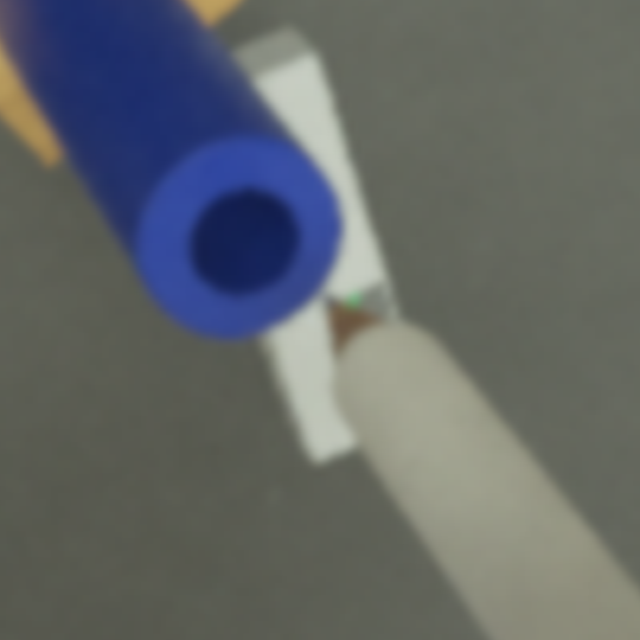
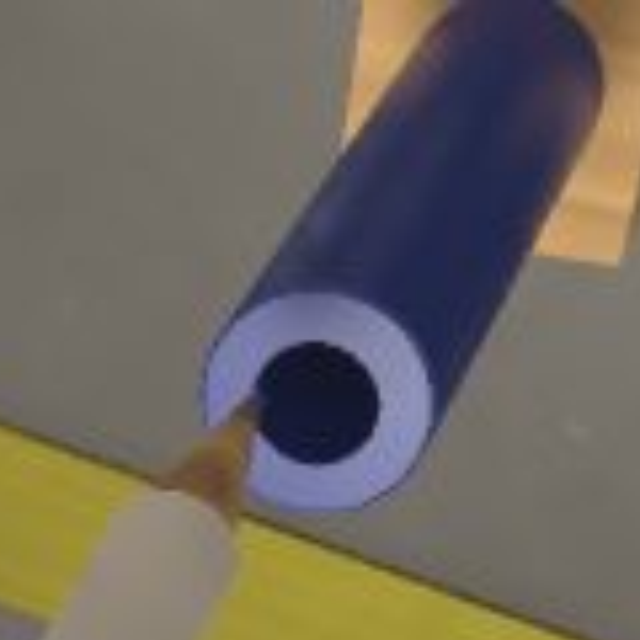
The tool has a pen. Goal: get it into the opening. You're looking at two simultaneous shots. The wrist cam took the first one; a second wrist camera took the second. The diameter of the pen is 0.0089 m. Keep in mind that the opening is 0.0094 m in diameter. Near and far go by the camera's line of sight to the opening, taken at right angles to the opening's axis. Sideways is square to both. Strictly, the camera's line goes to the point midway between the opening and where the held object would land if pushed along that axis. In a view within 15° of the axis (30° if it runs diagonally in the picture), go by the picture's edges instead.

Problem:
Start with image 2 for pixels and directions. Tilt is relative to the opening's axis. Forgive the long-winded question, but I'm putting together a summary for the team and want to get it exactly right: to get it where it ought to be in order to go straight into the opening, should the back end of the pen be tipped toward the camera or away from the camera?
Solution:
Toward
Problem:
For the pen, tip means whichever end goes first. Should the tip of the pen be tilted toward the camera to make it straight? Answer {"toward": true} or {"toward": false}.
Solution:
{"toward": false}
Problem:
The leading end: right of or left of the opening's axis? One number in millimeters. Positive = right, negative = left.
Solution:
-4
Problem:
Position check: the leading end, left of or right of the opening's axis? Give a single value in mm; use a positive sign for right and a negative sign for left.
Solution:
-4
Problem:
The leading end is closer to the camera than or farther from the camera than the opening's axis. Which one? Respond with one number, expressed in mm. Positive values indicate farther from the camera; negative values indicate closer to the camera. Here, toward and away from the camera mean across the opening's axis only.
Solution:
-3
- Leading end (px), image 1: x=327, y=297
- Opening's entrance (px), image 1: x=244, y=242
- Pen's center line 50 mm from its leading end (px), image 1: x=532, y=572
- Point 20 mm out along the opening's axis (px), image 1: x=325, y=356
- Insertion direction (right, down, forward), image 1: [-0.40, -0.59, 0.70]
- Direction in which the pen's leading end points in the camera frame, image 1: [-0.34, -0.52, 0.78]
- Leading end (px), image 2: x=258, y=395
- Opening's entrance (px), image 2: x=315, y=404
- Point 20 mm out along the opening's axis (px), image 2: x=233, y=539
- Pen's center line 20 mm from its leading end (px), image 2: x=162, y=568
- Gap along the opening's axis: 8 mm
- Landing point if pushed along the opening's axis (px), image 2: x=289, y=346
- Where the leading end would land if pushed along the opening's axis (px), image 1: x=296, y=255
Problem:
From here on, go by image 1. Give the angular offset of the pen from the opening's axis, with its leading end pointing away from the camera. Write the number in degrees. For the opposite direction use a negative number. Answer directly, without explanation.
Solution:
7
